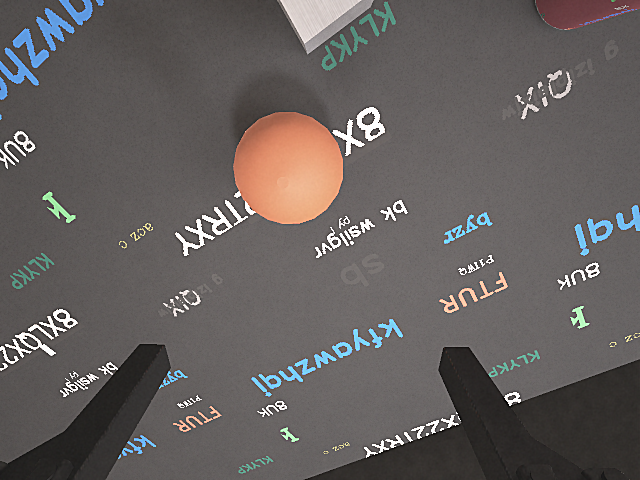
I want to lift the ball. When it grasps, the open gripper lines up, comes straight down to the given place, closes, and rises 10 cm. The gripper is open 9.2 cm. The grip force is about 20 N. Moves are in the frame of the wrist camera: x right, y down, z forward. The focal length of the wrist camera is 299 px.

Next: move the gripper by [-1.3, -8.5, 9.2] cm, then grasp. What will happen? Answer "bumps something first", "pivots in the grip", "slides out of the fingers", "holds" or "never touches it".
holds

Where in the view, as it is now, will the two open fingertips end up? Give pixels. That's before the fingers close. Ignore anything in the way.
[220, 169] and [362, 170]

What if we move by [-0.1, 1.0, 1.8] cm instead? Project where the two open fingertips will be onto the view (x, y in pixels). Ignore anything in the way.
[189, 365] and [421, 367]

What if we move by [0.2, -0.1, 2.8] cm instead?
[206, 328] and [419, 330]

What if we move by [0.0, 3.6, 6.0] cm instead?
[225, 379] and [395, 381]

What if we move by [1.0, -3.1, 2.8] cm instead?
[223, 260] and [436, 261]
